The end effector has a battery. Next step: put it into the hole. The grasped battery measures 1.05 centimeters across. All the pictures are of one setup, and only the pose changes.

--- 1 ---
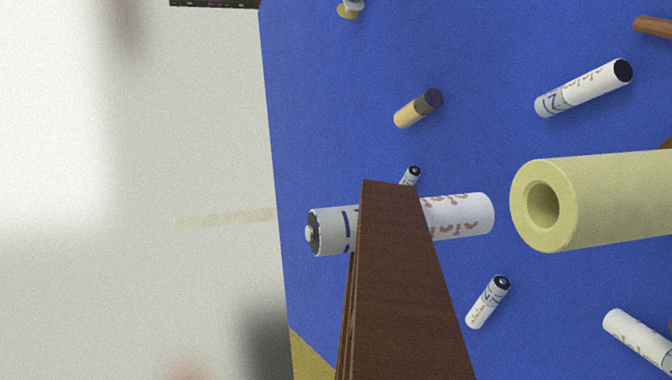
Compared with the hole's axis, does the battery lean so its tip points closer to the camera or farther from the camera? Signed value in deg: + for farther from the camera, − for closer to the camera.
0
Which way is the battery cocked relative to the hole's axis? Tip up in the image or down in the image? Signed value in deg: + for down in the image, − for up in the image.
0
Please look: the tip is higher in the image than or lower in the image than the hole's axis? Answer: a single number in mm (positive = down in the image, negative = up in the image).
0.0
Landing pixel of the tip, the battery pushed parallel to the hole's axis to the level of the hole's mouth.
(539, 206)

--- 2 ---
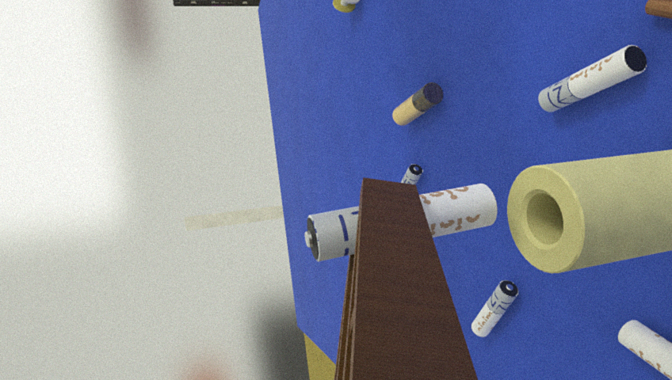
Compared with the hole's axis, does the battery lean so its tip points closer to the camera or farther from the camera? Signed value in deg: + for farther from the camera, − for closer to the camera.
-3
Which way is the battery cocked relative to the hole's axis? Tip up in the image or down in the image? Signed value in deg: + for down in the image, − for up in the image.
-3
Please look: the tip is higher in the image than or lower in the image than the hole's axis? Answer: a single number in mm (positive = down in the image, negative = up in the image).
-5.4
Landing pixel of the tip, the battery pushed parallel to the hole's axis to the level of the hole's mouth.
(507, 201)

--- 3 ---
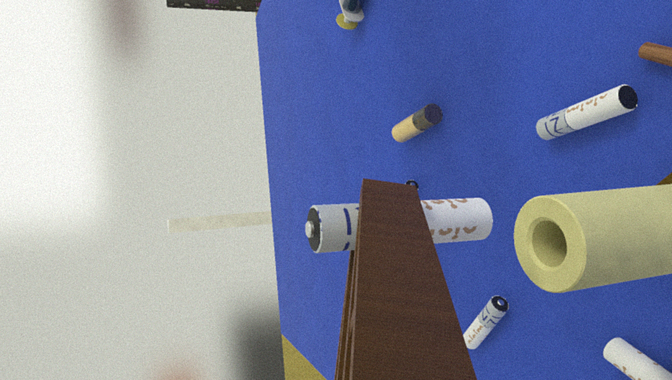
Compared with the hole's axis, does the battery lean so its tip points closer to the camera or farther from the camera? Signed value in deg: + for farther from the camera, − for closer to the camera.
2
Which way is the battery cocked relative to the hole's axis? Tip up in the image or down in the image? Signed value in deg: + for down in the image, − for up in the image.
2
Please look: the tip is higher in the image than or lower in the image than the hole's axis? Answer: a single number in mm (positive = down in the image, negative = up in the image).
-8.2
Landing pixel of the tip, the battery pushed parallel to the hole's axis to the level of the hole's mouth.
(531, 213)

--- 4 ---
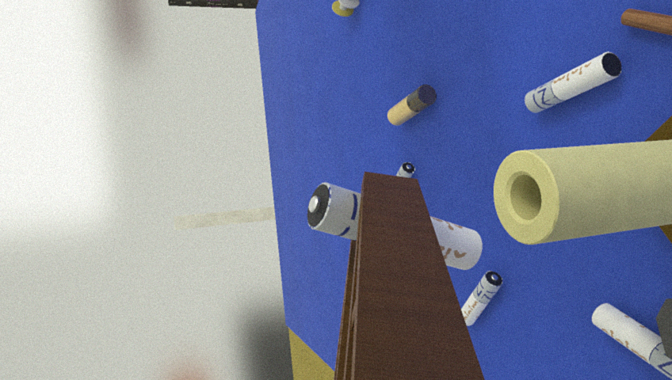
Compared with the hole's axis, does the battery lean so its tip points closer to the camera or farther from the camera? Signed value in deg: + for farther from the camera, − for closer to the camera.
12
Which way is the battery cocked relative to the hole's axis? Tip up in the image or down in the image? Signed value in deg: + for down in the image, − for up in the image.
19
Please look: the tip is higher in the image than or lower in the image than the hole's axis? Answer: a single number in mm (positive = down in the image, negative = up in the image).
11.5
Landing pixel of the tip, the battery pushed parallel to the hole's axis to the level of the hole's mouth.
(518, 242)

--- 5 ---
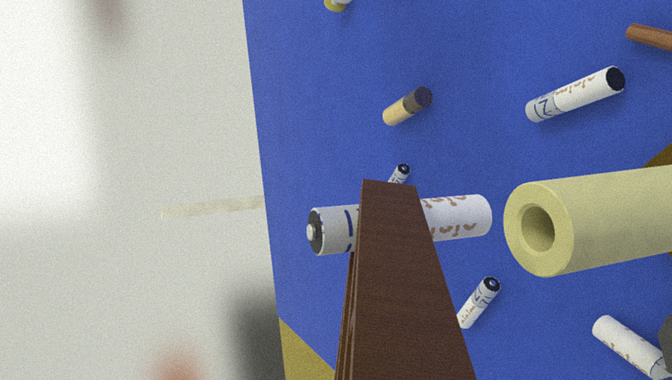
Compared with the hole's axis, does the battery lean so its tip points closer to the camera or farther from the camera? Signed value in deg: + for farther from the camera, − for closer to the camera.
2
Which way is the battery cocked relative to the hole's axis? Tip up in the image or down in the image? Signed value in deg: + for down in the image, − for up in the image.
2
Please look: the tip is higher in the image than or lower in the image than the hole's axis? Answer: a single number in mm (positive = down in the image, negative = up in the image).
-5.8
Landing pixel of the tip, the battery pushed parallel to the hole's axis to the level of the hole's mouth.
(524, 208)

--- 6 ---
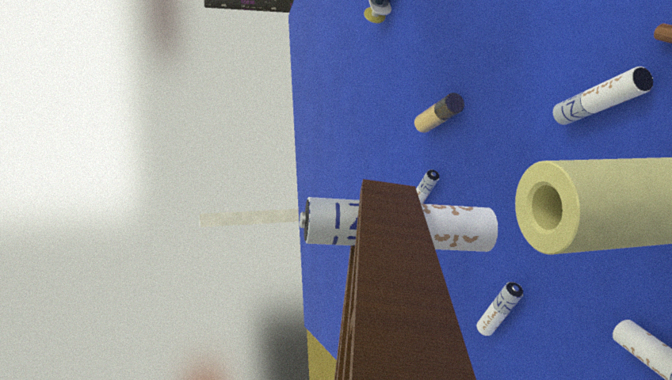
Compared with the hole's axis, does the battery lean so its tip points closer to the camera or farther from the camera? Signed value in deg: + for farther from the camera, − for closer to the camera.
-6
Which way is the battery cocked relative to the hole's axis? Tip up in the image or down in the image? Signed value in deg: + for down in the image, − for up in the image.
6
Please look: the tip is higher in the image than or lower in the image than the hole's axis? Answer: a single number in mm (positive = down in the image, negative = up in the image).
4.6
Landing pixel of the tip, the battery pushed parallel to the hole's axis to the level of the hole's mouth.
(559, 224)

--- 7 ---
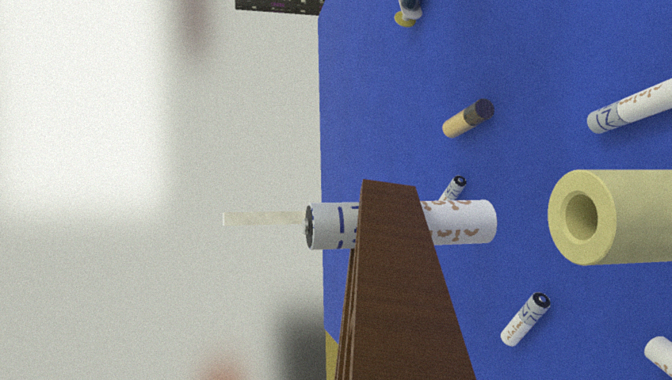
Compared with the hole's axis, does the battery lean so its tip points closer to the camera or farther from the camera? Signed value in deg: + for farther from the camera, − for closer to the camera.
0
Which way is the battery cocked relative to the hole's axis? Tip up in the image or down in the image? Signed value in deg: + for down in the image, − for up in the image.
0
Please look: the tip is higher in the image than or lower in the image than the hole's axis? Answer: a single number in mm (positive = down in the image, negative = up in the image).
0.5
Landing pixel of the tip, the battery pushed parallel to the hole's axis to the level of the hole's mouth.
(579, 219)
